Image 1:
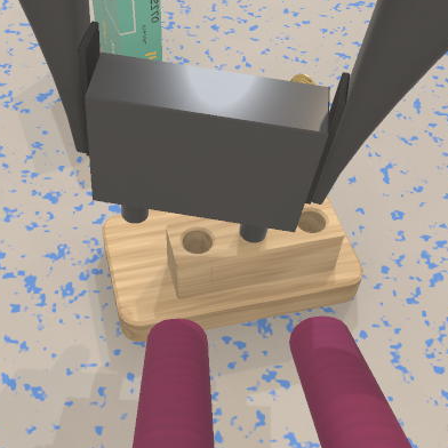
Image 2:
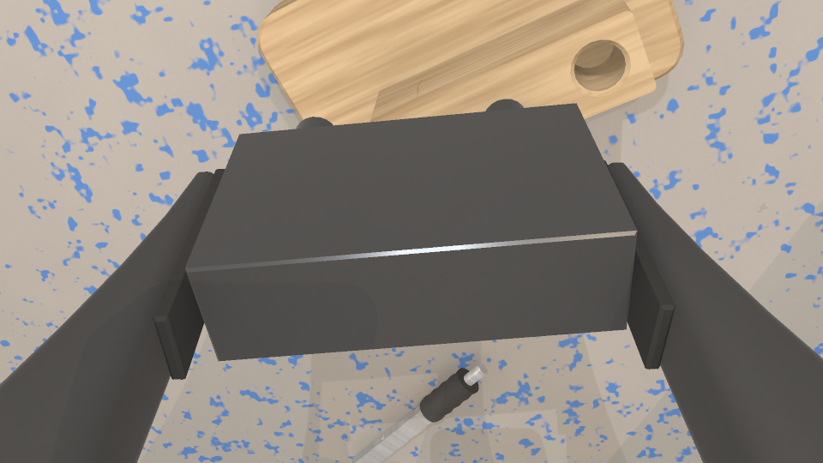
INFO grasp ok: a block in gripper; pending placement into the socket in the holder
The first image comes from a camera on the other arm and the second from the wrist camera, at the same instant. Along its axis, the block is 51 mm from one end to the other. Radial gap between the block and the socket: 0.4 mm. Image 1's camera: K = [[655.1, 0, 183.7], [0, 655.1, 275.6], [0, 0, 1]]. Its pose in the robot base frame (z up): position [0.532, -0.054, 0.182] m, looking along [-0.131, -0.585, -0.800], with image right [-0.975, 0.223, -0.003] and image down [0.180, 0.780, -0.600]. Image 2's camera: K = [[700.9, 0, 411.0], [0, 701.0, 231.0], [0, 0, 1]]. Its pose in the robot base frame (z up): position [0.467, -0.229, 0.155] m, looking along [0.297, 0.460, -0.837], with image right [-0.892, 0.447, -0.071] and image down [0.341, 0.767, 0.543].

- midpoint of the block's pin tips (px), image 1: x=193, y=223
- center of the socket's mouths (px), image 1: x=255, y=230
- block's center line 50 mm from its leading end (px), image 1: x=210, y=95
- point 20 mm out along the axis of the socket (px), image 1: x=261, y=183
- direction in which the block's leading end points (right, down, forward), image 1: [-0.07, 0.55, 0.83]
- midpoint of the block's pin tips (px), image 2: x=410, y=126
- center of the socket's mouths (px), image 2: x=507, y=108
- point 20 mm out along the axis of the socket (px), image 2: x=513, y=155
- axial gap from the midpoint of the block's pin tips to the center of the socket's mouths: 2.0 mm
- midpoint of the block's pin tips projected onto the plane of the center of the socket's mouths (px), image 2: x=410, y=122
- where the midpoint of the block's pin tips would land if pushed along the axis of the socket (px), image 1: x=193, y=227

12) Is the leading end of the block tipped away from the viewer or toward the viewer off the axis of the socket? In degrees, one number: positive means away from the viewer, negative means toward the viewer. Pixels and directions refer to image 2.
-2.3

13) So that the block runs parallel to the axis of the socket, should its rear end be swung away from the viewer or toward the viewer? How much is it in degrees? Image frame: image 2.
toward, 2.3°

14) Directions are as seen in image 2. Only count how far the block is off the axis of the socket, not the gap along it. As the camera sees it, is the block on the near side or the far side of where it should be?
the far side

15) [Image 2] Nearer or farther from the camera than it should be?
farther

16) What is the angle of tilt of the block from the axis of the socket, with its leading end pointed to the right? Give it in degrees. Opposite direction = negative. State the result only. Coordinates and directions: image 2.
-4.7

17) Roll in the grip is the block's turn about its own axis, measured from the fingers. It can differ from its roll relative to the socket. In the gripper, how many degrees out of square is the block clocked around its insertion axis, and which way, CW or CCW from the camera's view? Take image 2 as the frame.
4.4° CCW

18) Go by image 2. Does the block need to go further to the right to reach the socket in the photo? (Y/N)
Y

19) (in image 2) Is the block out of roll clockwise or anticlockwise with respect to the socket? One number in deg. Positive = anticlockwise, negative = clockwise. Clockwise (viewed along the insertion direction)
-21.2

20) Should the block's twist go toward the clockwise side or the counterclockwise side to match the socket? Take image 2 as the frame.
counterclockwise
